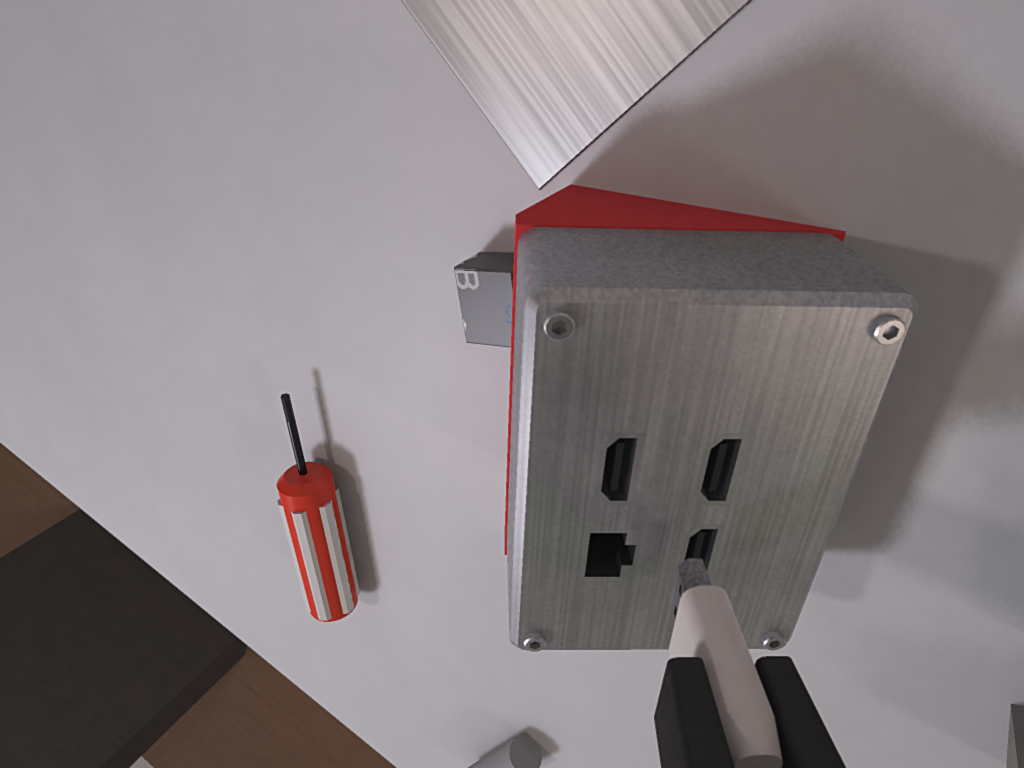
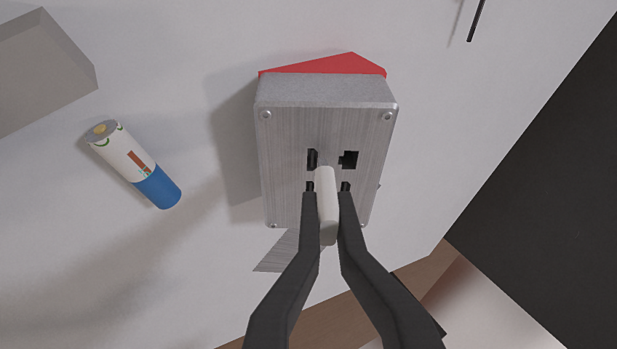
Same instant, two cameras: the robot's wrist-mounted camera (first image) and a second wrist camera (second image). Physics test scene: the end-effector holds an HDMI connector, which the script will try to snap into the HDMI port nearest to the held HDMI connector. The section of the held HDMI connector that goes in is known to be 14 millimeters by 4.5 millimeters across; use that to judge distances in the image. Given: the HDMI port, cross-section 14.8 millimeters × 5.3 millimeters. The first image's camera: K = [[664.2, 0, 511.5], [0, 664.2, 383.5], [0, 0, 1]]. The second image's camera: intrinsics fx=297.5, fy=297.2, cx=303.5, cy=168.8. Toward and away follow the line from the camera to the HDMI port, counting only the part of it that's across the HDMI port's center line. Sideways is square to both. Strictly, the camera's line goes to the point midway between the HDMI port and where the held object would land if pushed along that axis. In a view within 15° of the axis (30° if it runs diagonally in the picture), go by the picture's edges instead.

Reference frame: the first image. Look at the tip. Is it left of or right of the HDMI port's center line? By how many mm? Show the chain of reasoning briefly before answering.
Tip at (684, 583), HDMI port at (698, 555)
Gap along the axis ≈ 6.8 mm
Pushed straight in, it lands at (675, 557)
Its miss has a component of 21.9 px left
Scale that way ≈ 5.0 px/mm
Offset = 21.9 / 5.0 = 4.4 mm
Final answer: 4.4 mm left
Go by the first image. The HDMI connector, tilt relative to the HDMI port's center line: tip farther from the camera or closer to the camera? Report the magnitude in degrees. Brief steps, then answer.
Tip at (684, 583)
30 mm back along its center line: (732, 733)
If it were straight, that would be at (731, 733)
The difference has a component of 0.2 px closer to the camera
At about 3.58 px/mm, that's 0.2 / 3.58 = 0.1 mm
Its back end leans asin(0.1 / 30) = 0° that way
Final answer: 0°
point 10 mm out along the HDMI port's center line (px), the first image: (712, 594)
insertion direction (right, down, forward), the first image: [-0.03, -0.53, 0.85]
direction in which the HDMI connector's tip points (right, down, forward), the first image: [-0.03, -0.53, 0.85]
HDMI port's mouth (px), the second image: (312, 160)
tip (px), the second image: (322, 168)
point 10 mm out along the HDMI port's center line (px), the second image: (313, 173)
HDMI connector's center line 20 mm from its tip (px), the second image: (325, 199)
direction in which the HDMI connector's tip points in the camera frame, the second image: [-0.02, -0.67, 0.74]
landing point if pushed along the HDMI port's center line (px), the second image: (321, 159)
